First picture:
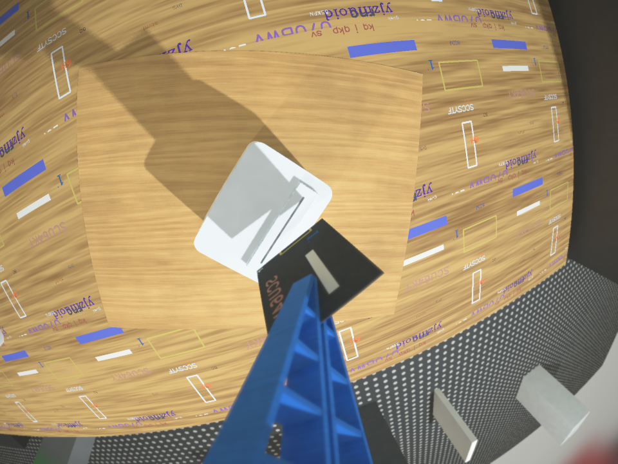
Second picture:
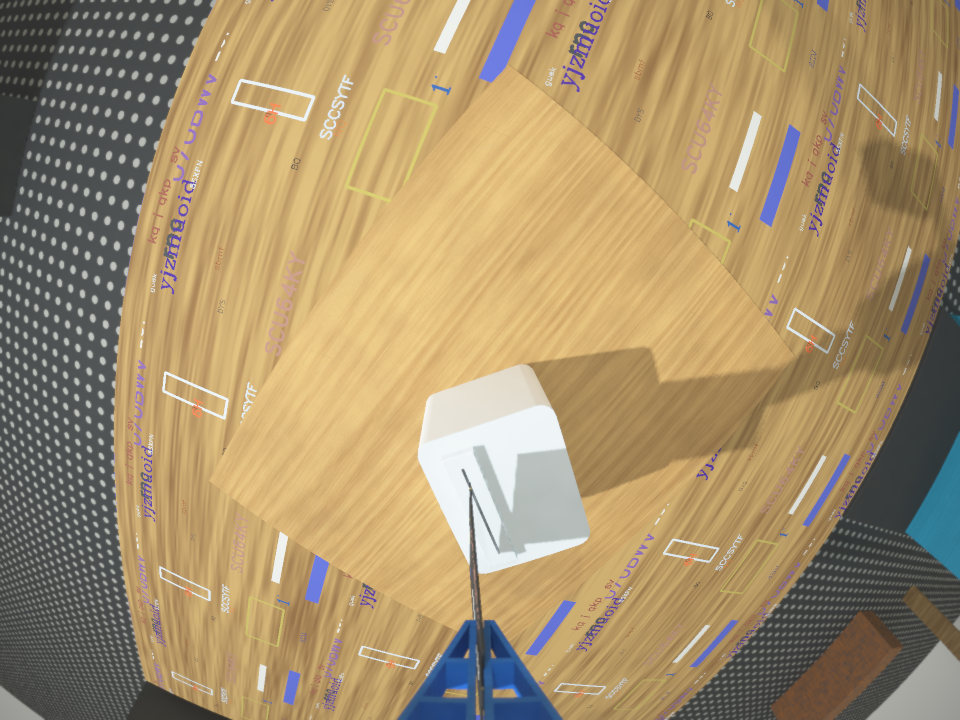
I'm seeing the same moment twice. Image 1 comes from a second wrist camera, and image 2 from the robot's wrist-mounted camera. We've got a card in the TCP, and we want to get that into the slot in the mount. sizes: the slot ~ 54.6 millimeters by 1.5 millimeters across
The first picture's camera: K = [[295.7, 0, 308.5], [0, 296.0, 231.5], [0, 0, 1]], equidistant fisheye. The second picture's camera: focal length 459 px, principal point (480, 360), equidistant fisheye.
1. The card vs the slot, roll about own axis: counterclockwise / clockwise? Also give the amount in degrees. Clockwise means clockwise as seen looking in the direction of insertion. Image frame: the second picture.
19° clockwise
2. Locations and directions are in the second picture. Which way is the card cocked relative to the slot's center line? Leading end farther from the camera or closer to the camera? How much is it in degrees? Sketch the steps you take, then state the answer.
If it were straight, the card would be seen about 38° from end-on
It's seen about 40° from end-on
Its back end leans 40 - 38 = 2° farther from the camera, so its leading end points closer to the camera
So: 2° closer
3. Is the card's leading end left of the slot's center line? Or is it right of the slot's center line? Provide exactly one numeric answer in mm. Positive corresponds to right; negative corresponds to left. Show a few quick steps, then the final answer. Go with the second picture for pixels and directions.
Leading end at (470, 530), slot at (482, 514)
Gap along the axis ≈ 13.5 mm
Pushed straight in, it lands at (469, 513)
Its miss has a component of 12.5 px left
Scale that way ≈ 2.09 px/mm
Offset = 12.5 / 2.09 = 6.0 mm
So: -6.0
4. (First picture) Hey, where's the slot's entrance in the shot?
(281, 231)
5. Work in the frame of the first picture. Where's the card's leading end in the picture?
(289, 245)
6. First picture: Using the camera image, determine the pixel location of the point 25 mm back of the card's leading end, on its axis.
(296, 259)
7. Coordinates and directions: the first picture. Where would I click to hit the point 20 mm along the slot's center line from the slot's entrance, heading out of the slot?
(285, 241)
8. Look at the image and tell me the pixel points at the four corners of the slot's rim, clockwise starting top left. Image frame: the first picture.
(302, 197), (304, 198), (262, 263), (260, 262)
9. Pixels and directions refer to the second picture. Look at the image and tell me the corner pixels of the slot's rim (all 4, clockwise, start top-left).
(461, 470), (464, 470), (500, 552), (497, 553)
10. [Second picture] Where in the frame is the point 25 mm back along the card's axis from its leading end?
(472, 568)
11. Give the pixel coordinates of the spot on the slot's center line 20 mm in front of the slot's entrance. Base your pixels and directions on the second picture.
(484, 540)
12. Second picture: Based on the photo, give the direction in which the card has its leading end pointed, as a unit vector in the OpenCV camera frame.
[-0.06, -0.32, 0.95]
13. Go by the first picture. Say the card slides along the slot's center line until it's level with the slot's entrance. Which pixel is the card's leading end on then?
(286, 238)
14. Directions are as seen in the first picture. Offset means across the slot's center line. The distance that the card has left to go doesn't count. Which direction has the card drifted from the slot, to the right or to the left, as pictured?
It has drifted to the right.
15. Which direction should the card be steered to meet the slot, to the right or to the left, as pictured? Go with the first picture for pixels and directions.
It should be steered to the left.
